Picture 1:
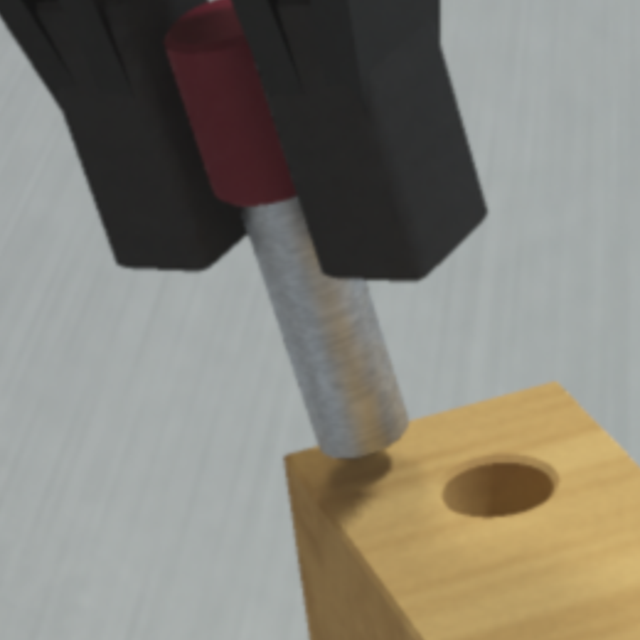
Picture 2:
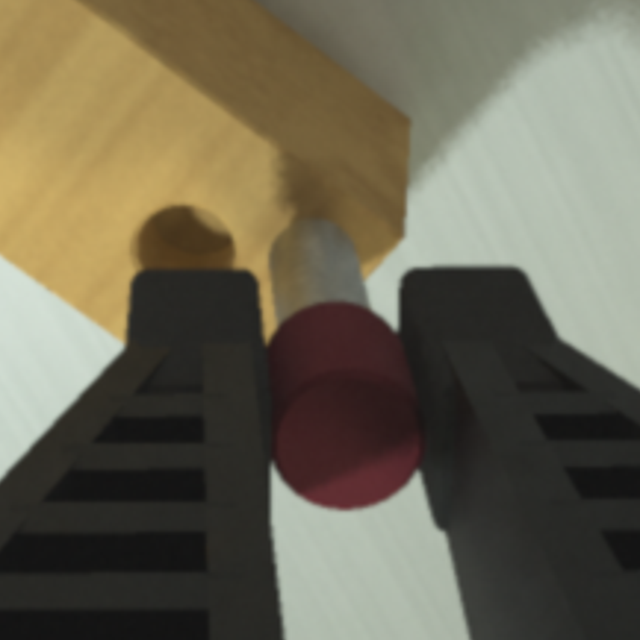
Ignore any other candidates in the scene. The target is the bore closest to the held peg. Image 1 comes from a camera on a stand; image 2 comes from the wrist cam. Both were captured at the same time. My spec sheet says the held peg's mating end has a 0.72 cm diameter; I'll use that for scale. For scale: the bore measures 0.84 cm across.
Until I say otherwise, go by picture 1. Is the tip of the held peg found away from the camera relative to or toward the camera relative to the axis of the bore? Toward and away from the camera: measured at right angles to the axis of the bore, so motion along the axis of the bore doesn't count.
Away
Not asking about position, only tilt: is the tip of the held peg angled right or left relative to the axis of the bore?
Right
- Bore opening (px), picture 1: (497, 485)
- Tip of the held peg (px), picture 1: (364, 436)
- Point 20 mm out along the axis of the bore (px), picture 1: (471, 242)
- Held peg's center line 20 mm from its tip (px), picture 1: (290, 204)
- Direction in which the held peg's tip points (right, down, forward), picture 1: [0.26, 0.86, 0.45]
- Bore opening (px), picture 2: (185, 252)
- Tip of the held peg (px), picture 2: (312, 258)
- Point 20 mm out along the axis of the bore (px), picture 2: (150, 365)
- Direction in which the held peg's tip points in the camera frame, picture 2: [0.01, -0.36, 0.93]
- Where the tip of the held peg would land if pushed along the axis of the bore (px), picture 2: (314, 245)
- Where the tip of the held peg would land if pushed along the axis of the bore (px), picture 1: (368, 465)
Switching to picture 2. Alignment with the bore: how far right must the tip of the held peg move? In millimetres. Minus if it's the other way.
-10.3
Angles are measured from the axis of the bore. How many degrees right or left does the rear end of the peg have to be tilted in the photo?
6° left.
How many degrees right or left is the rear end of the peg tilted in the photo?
6° right.
